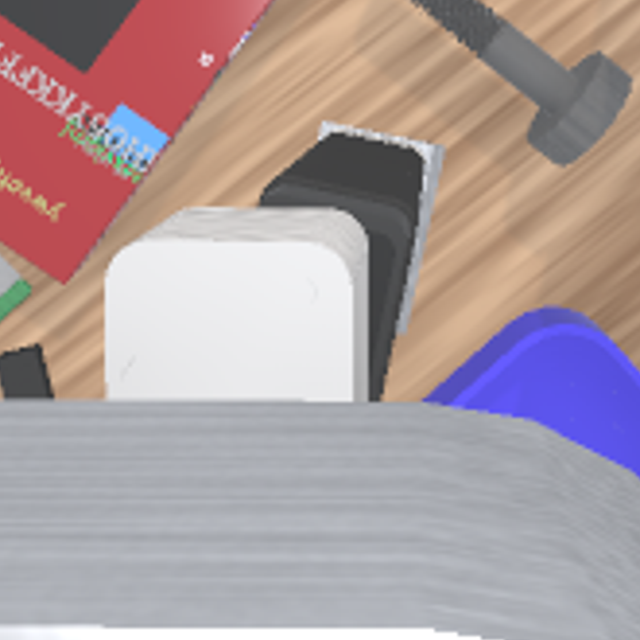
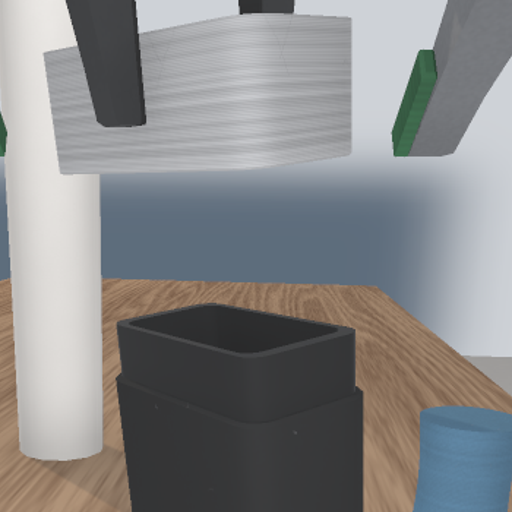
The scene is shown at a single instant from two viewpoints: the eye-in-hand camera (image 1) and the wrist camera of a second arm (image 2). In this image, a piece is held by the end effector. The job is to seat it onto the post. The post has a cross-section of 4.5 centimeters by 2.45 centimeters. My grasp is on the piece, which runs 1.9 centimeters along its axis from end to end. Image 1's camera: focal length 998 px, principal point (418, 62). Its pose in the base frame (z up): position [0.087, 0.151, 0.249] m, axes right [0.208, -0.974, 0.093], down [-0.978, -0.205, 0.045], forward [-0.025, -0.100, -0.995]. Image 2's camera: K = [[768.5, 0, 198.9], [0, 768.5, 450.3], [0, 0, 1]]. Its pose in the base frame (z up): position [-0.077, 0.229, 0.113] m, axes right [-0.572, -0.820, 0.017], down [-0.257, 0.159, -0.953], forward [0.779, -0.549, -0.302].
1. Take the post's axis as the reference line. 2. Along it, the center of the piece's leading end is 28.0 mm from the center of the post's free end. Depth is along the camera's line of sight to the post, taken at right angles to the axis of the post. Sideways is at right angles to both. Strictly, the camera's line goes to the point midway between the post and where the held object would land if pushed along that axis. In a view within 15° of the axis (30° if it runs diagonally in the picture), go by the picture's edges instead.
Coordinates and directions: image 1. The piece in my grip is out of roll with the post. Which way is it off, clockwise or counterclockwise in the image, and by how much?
Counterclockwise, by 12°.
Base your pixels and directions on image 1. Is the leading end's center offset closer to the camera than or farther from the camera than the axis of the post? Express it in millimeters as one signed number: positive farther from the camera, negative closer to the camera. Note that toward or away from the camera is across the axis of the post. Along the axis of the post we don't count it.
-1
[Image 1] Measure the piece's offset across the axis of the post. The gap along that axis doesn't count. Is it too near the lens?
Yes
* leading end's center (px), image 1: (263, 392)
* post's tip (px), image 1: (306, 345)
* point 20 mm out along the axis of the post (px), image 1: (287, 389)
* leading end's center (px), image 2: (198, 164)
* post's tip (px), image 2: (226, 326)
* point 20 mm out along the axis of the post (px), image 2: (219, 212)
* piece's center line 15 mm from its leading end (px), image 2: (191, 66)
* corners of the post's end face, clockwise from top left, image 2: (109, 322), (209, 301), (364, 329), (251, 360)
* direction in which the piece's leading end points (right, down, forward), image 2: [0.08, 0.92, 0.39]
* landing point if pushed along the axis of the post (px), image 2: (210, 326)
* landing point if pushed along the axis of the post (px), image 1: (294, 329)
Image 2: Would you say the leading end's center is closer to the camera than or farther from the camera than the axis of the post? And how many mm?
0 mm
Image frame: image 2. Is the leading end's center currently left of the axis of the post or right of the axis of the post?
left
